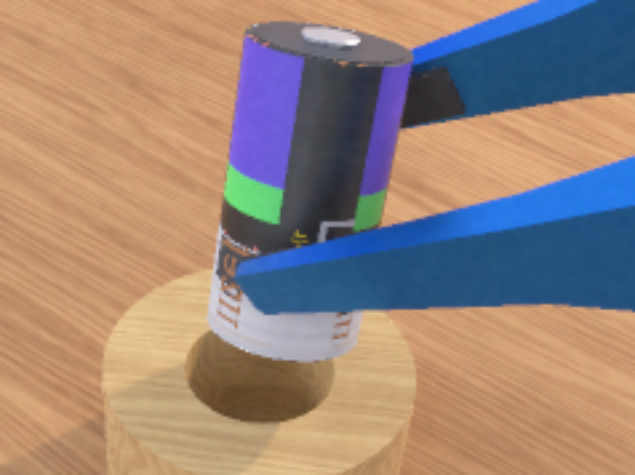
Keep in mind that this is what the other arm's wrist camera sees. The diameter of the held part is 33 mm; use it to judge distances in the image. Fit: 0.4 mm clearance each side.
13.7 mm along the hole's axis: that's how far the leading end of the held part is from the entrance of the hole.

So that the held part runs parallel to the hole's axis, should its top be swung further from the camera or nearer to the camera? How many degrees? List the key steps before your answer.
If it were straight, the held part would be seen about 48° from end-on
It's seen about 65° from end-on
Its top leans 65 - 48 = 17° further from the camera, so its leading end points nearer to the camera
So: nearer, 17°
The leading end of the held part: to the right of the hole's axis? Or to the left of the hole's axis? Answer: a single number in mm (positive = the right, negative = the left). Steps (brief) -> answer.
Leading end at (282, 327), hole at (259, 368)
Gap along the axis ≈ 13.7 mm
Pushed straight in, it lands at (278, 372)
Its miss has a component of 18.9 px to the right
Scale that way ≈ 4.44 px/mm
Offset = 18.9 / 4.44 = 4.3 mm
So: 4.3
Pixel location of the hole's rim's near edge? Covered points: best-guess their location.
(254, 423)
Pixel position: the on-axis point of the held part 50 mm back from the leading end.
(320, 98)
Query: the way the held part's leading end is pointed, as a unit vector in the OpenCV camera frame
[-0.13, 0.86, 0.48]
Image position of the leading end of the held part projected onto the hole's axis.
(263, 323)
